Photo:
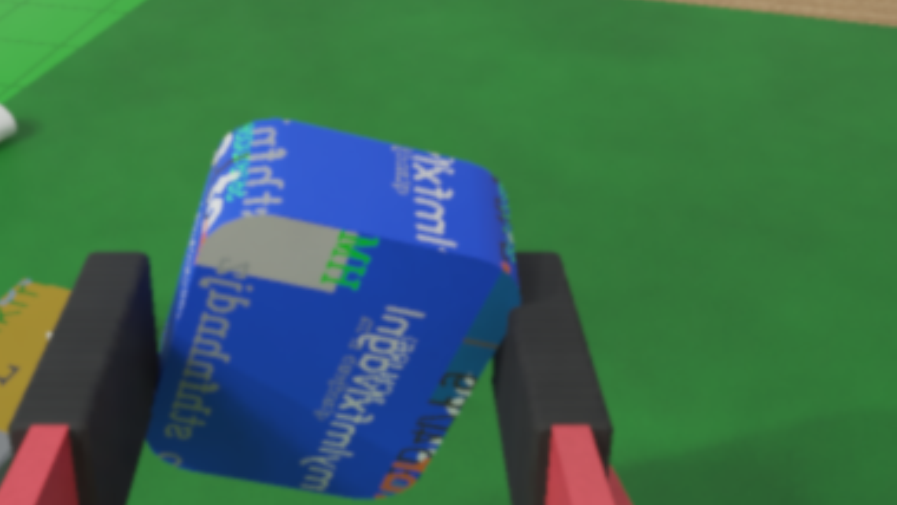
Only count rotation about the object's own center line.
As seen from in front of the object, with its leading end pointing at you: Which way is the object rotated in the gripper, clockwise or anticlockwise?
anticlockwise
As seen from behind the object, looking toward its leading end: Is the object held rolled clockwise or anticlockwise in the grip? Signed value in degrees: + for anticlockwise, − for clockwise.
-17.2
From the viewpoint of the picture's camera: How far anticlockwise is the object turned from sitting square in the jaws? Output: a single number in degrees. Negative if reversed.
-17.2
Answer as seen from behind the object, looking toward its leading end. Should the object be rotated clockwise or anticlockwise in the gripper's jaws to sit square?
anticlockwise
